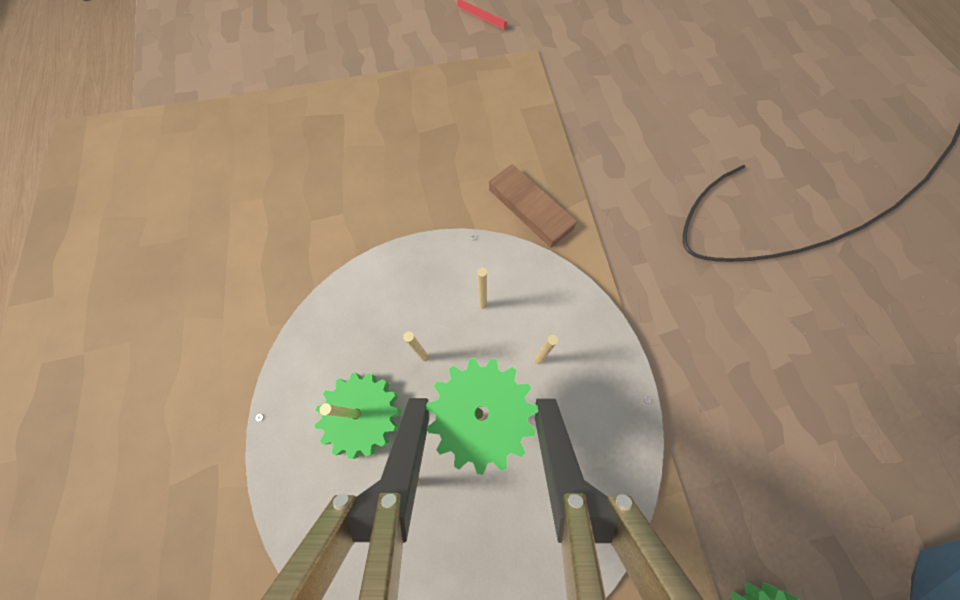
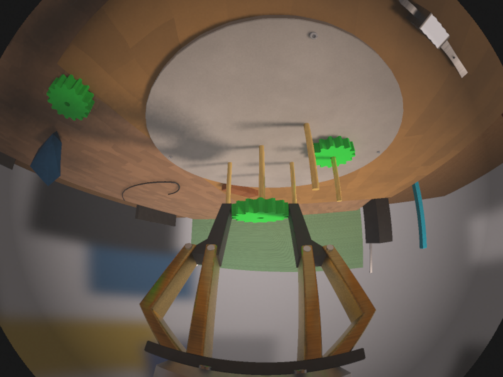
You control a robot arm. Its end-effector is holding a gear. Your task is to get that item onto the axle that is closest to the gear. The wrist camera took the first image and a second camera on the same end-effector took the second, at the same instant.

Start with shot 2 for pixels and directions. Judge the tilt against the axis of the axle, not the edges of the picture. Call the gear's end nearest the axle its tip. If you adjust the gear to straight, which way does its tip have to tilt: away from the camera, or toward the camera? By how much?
Toward the camera, 3 degrees
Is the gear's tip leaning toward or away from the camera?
It's leaning away from the camera.
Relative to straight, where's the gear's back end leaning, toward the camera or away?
It's leaning toward the camera.
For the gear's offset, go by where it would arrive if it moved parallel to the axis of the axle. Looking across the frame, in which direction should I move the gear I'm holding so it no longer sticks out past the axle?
To the right.
